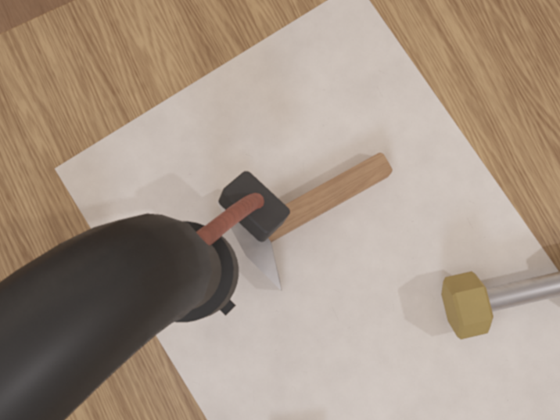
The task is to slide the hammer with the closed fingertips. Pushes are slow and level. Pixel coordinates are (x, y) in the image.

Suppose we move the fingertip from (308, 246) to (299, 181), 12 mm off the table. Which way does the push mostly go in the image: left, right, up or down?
up

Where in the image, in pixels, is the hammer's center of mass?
(256, 231)

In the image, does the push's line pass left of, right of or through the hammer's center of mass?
Right of it

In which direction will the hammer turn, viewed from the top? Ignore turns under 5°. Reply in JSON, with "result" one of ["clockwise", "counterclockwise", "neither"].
{"result": "counterclockwise"}
